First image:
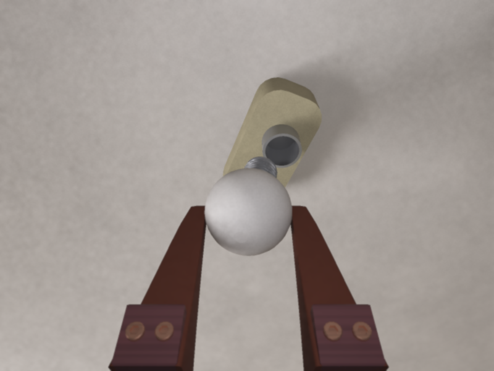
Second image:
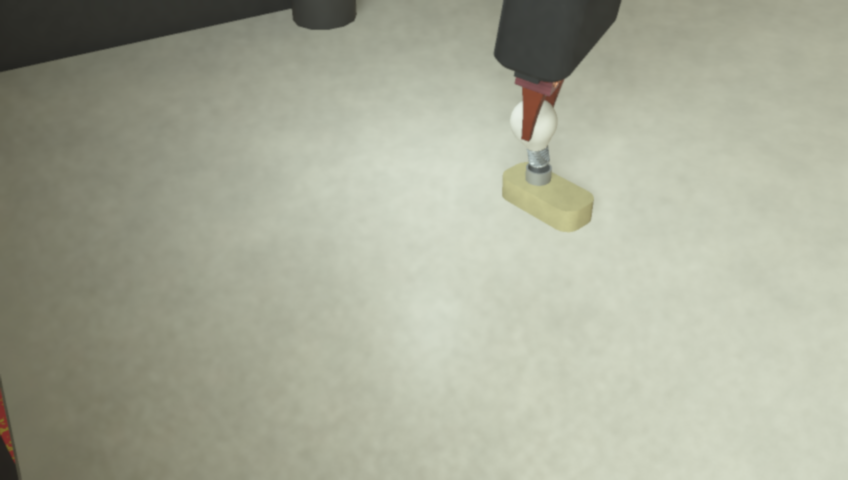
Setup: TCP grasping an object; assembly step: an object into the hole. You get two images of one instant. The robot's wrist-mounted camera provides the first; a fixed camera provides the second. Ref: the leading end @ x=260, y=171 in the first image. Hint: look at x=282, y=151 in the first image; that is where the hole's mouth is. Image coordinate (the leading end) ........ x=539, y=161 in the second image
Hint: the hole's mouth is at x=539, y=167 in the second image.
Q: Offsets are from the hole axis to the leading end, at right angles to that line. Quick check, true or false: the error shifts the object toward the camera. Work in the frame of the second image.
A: True
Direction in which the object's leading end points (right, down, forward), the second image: [0.20, 0.72, 0.66]
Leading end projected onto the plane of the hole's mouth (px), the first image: x=260, y=157
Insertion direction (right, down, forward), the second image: [0.02, 0.80, 0.60]
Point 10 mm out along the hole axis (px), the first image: x=283, y=161

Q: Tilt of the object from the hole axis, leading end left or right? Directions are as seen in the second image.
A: Right

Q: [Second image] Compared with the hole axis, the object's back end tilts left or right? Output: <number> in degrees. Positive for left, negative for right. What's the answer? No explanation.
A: 10
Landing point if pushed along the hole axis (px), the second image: x=538, y=175
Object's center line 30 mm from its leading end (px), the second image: x=535, y=130

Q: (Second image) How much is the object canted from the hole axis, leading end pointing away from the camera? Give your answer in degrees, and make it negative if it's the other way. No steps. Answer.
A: 7
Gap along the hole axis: 12.9 mm
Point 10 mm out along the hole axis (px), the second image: x=539, y=156
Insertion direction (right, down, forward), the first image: [0.00, -0.58, 0.81]
